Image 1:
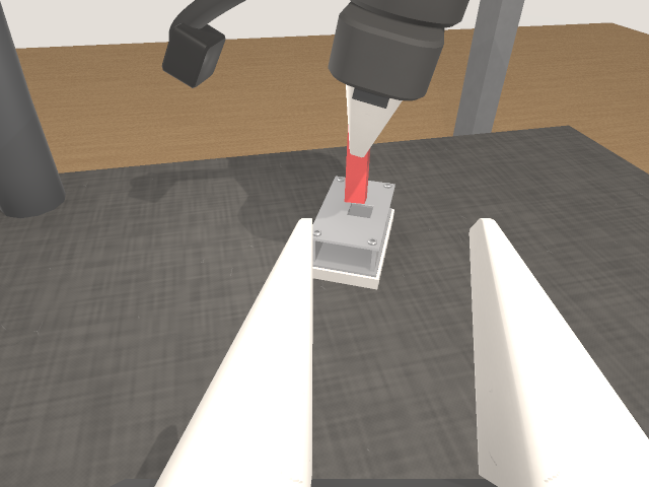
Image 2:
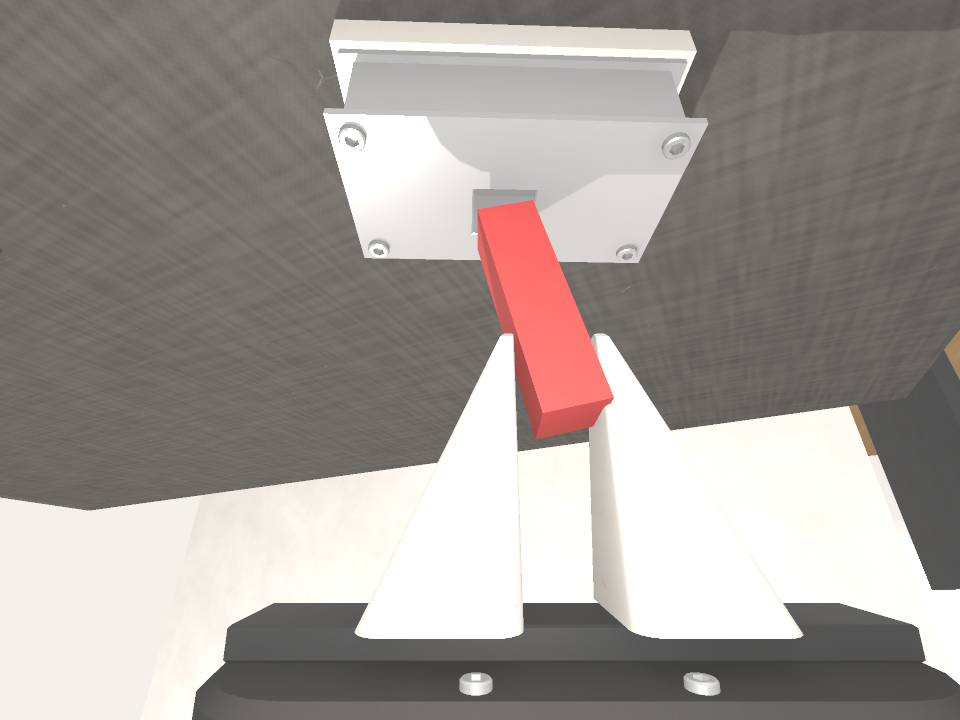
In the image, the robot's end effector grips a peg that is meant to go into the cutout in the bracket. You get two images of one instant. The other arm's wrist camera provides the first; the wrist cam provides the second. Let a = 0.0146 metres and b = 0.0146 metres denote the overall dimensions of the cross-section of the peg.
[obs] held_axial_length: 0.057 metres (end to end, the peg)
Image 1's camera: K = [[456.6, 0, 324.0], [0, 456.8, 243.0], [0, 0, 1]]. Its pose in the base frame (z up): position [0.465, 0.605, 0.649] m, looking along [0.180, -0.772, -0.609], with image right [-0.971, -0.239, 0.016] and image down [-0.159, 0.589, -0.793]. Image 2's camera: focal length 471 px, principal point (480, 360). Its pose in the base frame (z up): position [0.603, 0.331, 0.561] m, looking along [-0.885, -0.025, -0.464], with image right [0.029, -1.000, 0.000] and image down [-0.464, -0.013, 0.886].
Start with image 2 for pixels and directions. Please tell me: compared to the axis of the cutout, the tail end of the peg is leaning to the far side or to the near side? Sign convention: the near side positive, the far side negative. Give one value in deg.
+1

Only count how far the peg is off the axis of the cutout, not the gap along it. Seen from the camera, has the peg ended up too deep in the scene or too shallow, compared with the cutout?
Too shallow

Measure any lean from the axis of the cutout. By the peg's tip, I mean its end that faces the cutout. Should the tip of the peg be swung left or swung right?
It should be swung right.

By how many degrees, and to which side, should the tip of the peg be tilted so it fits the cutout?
13° to the right

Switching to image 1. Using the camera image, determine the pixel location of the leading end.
(355, 199)

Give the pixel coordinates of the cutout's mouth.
(360, 210)

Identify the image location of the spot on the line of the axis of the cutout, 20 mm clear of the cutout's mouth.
(362, 186)

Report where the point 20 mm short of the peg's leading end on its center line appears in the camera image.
(357, 173)

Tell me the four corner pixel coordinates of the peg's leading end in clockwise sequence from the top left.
(347, 195), (367, 197), (364, 203), (344, 202)

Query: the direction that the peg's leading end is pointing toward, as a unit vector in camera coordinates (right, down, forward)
[-0.03, 0.91, 0.41]

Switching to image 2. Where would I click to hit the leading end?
(504, 225)

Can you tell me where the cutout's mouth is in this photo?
(502, 213)

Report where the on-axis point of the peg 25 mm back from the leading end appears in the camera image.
(529, 299)

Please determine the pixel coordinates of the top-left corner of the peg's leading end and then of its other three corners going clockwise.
(477, 209), (533, 199), (528, 240), (477, 249)

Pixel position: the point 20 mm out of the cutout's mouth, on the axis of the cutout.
(504, 269)

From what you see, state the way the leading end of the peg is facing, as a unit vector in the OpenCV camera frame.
[-0.22, -0.85, 0.48]

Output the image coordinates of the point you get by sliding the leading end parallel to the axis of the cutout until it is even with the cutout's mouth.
(503, 202)

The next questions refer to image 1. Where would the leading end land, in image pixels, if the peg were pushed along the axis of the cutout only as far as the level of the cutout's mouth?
(355, 209)
